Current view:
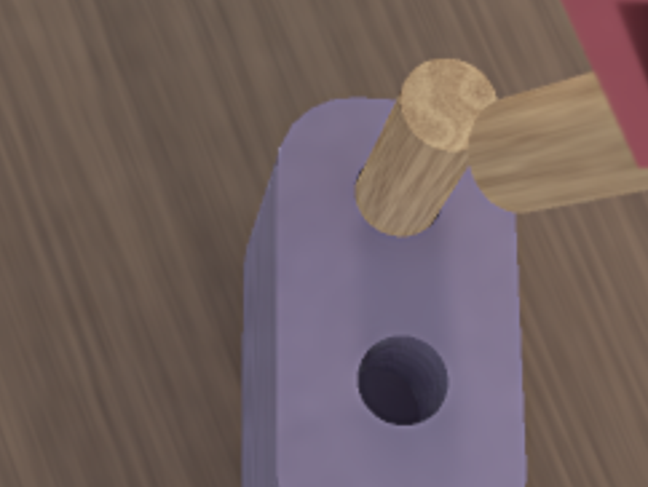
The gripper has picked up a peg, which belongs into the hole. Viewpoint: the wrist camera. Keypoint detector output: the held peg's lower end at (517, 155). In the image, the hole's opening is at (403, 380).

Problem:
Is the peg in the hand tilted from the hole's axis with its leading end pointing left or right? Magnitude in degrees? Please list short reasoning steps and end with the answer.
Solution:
Leading end at (517, 155)
10 mm back along its center line: (592, 137)
If it were straight, that would be at (550, 108)
The difference has a component of 44.1 px right
At about 13.13 px/mm, that's 44.1 / 13.13 = 3.4 mm
Its top leans asin(3.4 / 10) = 20° that way, so its leading end points left
Answer: Left, 20°

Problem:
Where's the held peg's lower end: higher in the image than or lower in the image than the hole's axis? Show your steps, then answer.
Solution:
Leading end at (517, 155), hole at (403, 380)
Gap along the axis ≈ 46.4 mm
Pushed straight in, it lands at (407, 307)
Its miss has a component of 73.4 px up in the image
Scale that way ≈ 9.34 px/mm
Offset = 73.4 / 9.34 = 7.9 mm
Answer: Higher

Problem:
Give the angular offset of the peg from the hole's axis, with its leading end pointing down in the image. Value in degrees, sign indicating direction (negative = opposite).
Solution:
-9

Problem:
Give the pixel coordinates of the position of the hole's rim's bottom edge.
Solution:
(401, 425)

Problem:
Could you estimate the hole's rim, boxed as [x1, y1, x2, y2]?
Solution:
[357, 335, 448, 425]

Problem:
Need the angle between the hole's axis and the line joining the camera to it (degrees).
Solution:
16°

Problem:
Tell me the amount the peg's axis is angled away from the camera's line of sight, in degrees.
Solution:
35°

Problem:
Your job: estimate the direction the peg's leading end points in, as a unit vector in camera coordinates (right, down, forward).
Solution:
[-0.57, 0.08, 0.82]

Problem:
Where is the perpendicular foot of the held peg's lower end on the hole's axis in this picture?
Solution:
(513, 250)

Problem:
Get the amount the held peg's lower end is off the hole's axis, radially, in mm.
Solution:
7.9 mm
